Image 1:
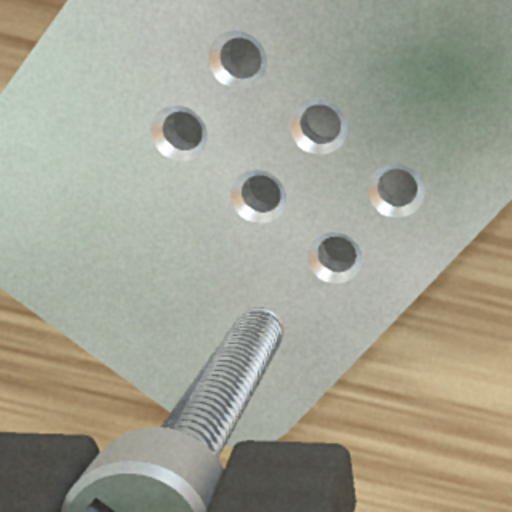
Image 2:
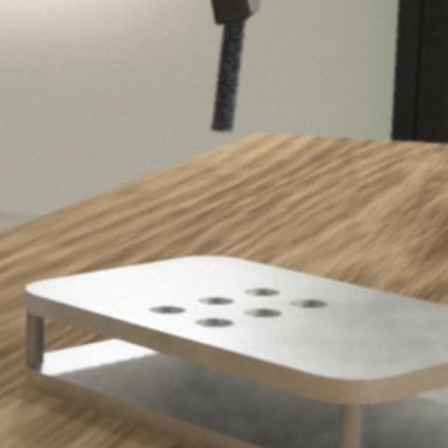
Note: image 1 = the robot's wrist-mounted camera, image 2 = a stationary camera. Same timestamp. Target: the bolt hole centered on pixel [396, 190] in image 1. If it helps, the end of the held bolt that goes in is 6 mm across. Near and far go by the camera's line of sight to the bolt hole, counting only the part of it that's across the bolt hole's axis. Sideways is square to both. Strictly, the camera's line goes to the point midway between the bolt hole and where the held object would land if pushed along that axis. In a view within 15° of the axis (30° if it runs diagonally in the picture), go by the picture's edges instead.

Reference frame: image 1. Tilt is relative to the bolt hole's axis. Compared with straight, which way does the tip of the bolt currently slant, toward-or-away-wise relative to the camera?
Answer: Away from the camera
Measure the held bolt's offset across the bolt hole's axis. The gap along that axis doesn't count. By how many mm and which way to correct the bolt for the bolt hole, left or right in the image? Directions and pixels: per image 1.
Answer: 7.3 mm right
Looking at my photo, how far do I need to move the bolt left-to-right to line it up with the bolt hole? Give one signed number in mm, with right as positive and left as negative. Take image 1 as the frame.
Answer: +7.3 mm
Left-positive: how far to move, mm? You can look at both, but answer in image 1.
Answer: -7.3 mm
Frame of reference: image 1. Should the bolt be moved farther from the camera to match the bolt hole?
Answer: No
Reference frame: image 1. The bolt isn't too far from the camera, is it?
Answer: Yes, it is.
